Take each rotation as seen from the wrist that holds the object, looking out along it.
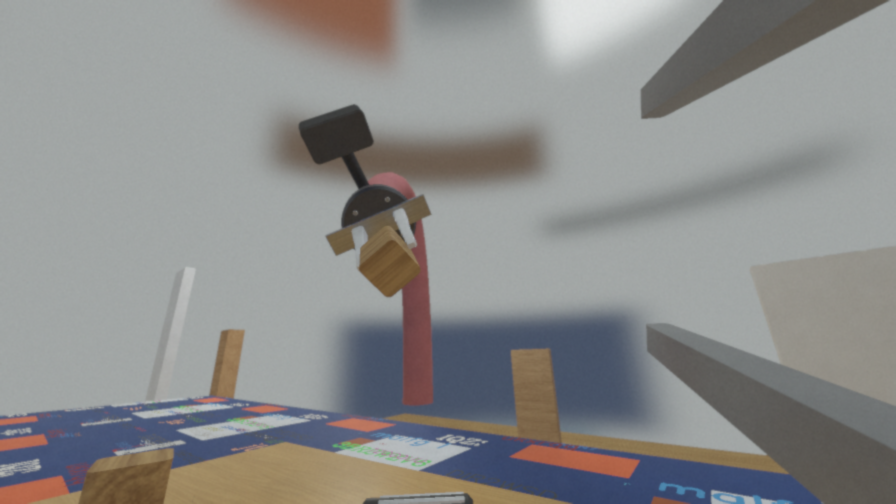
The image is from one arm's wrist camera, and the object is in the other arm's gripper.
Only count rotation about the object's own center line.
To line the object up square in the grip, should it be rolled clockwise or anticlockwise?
anticlockwise
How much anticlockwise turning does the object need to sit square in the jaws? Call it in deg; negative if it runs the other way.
+17
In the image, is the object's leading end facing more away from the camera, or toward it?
toward
